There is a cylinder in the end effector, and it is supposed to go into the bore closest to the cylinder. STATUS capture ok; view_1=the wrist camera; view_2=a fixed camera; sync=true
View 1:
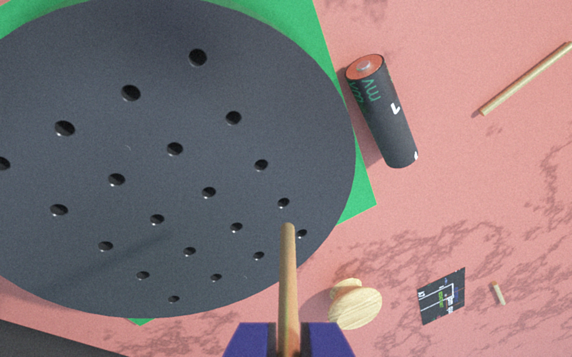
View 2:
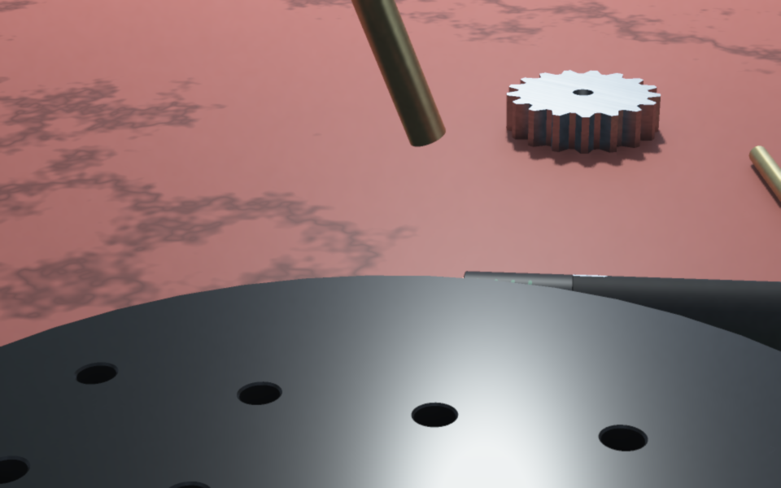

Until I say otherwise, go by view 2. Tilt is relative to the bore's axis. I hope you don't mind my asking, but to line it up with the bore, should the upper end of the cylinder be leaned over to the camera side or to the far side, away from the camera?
Far side
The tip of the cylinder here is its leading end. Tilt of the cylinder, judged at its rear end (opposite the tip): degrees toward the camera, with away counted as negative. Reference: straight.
5°
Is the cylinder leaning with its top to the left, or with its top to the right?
Top to the left
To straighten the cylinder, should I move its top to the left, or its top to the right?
Top to the right
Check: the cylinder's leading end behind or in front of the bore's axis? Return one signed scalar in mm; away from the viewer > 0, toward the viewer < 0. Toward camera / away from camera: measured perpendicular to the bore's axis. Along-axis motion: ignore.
0.3
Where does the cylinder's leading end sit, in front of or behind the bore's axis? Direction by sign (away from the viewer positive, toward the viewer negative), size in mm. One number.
0.3
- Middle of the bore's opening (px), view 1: (261, 165)
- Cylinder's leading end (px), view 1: (287, 228)
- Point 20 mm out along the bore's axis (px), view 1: (271, 189)
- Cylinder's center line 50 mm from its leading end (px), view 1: (288, 338)
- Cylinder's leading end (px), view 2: (427, 136)
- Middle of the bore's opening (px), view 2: (434, 414)
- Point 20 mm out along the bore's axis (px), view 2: (433, 299)
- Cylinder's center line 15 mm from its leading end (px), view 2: (389, 42)
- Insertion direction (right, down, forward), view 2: [0.03, 0.91, 0.41]
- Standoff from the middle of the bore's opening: 45.5 mm
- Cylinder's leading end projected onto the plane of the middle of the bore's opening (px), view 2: (432, 413)
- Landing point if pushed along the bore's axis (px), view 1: (261, 164)
